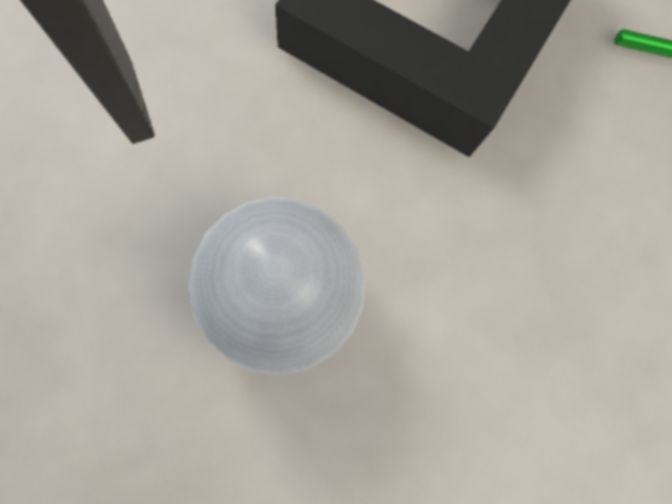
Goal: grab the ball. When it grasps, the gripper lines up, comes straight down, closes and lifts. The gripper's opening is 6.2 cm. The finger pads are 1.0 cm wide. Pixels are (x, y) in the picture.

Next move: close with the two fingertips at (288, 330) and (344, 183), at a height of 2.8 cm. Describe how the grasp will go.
A finger hits the ball on the way in.
